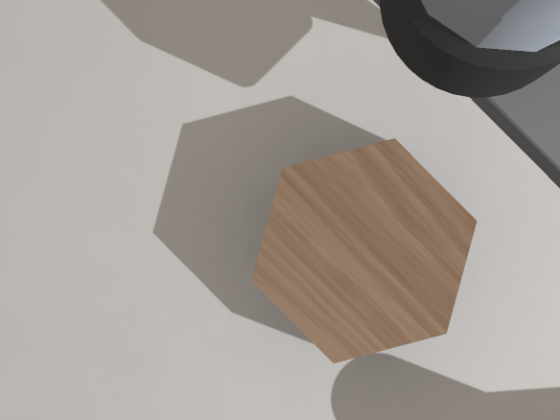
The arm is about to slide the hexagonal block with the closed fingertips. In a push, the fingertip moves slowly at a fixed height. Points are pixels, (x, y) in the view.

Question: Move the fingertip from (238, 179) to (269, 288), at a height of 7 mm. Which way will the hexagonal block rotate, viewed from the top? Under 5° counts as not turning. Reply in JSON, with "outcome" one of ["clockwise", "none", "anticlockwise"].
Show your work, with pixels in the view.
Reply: In the view, it goes mostly down.
The center of mass is at (364, 249).
The push's line passes left of the center of mass.
Pushing down, left of the center of mass, turns it counterclockwise.
Answer: {"outcome": "anticlockwise"}
